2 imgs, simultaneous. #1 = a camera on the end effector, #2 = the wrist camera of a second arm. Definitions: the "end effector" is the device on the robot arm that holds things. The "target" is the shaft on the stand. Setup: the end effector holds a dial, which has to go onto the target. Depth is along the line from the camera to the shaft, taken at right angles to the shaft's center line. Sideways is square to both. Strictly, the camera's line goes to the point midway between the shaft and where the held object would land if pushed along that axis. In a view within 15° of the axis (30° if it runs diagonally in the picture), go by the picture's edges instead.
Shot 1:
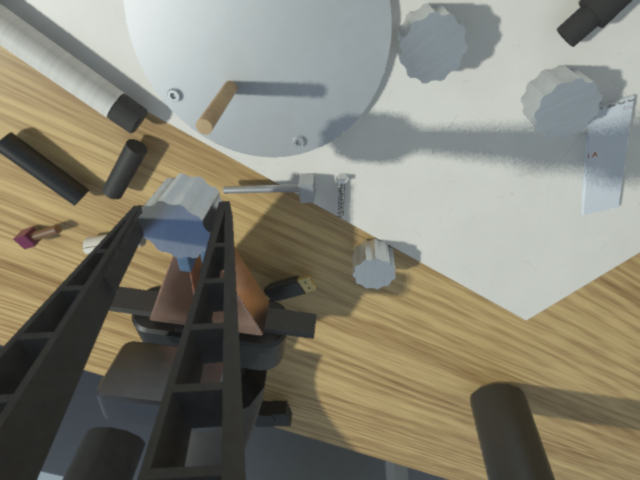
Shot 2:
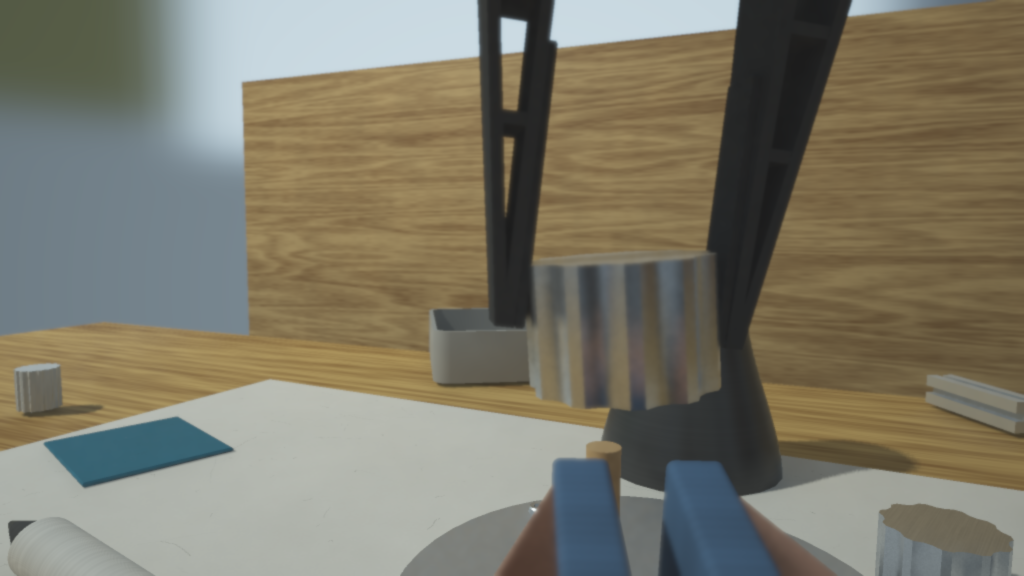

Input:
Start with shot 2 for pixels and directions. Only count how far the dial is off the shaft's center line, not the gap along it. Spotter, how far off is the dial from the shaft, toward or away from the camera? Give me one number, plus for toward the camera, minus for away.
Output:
+25.2 mm
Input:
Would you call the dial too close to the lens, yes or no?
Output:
Yes
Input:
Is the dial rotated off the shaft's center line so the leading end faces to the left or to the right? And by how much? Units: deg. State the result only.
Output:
4° right
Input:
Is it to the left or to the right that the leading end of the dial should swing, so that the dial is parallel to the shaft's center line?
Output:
left
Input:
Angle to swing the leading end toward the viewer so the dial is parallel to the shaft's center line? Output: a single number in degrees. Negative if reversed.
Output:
1
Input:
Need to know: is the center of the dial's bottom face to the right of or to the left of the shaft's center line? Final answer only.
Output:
right
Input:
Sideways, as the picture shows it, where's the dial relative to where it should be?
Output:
Too far right
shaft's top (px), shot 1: [204, 127]
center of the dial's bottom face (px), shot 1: [193, 202]
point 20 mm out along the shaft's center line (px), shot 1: [188, 150]
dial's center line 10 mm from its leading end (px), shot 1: [183, 217]
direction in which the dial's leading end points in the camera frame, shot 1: [0.13, -0.65, 0.75]
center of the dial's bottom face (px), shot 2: [623, 382]
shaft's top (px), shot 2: [603, 446]
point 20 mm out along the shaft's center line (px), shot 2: [605, 345]
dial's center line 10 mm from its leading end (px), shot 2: [620, 317]
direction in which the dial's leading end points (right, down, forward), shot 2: [0.06, 0.99, 0.10]
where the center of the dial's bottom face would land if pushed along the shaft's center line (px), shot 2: [620, 502]
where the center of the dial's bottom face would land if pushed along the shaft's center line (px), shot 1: [206, 179]
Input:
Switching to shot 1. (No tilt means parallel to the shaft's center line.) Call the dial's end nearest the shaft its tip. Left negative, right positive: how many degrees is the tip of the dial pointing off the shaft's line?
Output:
3°
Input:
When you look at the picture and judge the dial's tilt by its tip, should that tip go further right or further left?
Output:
The tip should go further left.
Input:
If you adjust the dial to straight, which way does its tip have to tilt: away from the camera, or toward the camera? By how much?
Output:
Away from the camera, 3 degrees
